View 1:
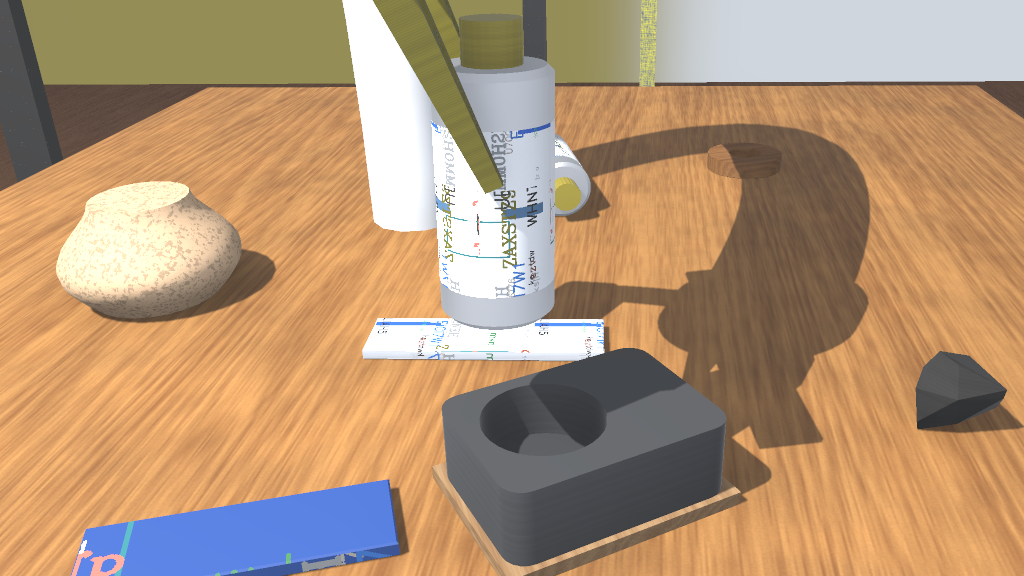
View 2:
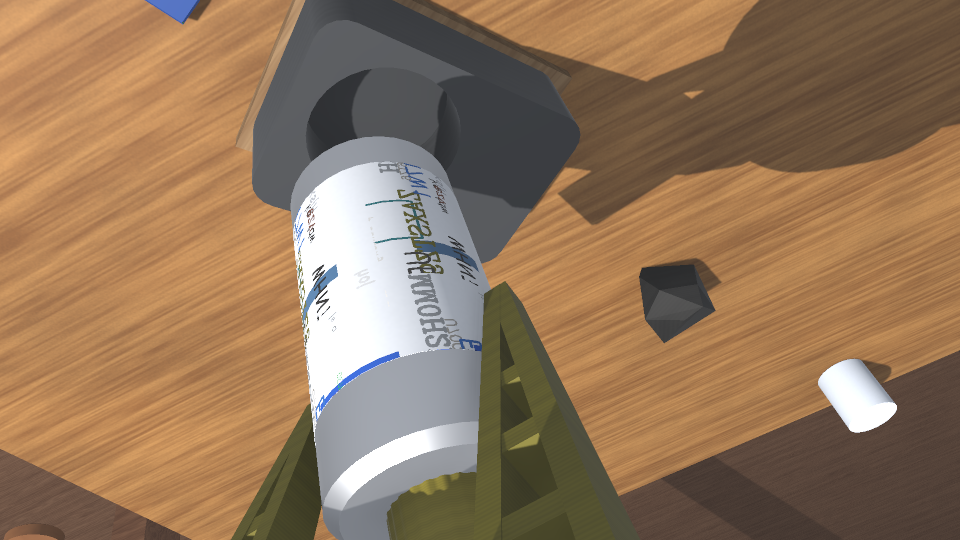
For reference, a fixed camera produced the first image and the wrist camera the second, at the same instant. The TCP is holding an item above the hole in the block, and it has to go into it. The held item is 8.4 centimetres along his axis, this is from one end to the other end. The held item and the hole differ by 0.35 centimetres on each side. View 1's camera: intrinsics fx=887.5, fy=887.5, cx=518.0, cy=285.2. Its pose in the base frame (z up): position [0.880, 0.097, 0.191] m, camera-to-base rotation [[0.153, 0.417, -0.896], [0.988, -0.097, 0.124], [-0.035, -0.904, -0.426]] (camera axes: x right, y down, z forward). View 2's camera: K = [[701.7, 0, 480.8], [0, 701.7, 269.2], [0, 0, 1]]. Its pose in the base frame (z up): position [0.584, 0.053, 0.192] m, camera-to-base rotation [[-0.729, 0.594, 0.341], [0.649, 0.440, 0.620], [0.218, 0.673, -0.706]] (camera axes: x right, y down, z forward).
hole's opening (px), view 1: [543, 417]
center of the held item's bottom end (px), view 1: [498, 307]
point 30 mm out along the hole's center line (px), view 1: [541, 334]
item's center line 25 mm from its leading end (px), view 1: [496, 229]
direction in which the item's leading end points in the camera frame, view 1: [0.01, 0.92, 0.40]
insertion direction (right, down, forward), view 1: [0.04, 0.90, 0.43]
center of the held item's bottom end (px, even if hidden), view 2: [371, 199]
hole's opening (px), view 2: [385, 139]
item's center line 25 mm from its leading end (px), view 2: [391, 279]
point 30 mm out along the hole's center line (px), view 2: [400, 208]
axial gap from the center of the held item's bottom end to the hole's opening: 39.4 mm
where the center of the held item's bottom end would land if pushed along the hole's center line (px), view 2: [355, 105]
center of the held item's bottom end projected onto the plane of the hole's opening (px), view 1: [503, 418]
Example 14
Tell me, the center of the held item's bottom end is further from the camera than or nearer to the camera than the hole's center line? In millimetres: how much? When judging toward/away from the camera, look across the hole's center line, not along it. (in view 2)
11.2 mm nearer
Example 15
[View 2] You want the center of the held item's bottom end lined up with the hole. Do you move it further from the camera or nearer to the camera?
further
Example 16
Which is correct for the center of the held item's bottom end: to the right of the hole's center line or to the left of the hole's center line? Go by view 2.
left
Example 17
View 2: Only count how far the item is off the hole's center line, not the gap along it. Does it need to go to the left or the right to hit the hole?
right
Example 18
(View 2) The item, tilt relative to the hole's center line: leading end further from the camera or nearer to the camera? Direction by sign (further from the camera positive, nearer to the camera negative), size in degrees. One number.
0
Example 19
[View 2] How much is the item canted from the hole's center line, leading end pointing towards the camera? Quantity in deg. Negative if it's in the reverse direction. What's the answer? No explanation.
0
